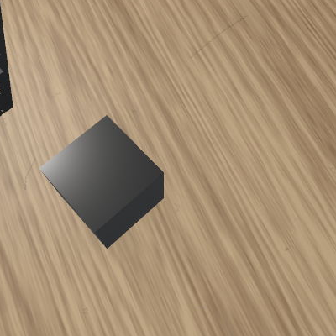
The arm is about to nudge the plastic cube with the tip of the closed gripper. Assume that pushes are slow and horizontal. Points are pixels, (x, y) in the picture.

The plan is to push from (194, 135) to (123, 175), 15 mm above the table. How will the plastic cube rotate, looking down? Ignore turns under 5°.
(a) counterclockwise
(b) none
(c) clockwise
b
